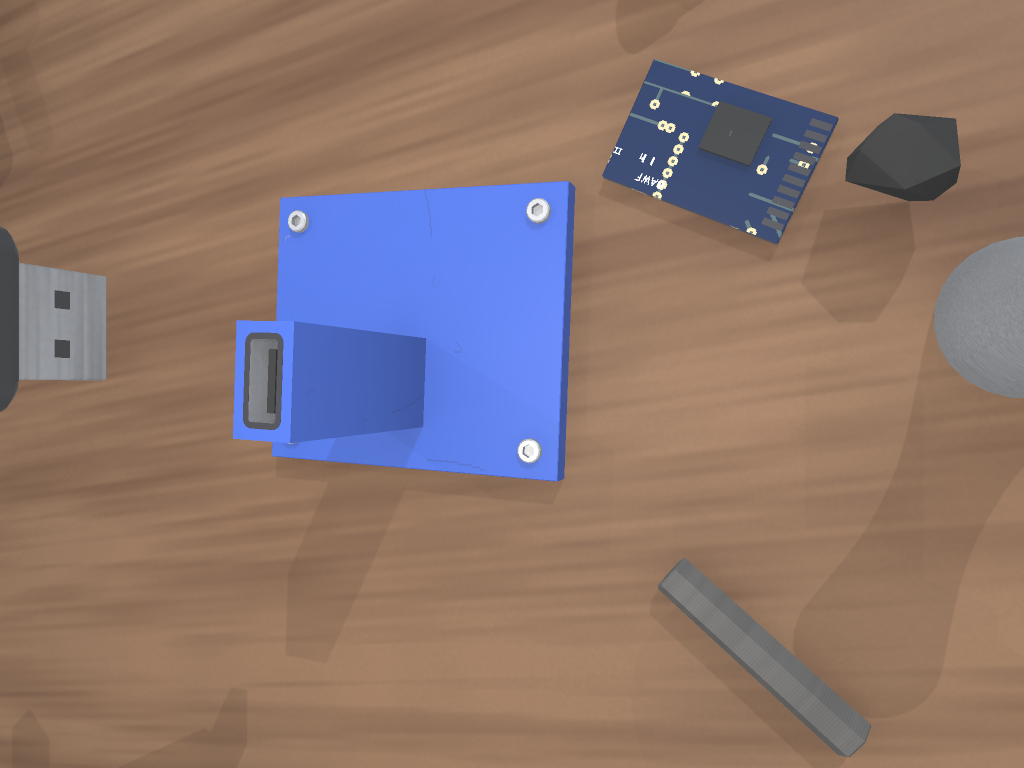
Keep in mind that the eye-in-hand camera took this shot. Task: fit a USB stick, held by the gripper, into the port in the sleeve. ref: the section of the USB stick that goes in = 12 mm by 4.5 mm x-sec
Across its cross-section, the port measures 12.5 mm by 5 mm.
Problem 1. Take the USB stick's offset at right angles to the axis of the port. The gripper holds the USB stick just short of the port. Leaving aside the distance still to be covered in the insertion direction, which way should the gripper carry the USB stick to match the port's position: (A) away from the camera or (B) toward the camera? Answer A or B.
B
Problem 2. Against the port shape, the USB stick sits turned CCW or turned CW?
CCW
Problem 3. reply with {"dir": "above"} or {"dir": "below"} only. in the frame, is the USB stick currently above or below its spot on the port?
{"dir": "above"}
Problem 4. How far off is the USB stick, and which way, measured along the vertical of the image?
5.8 mm toward the top
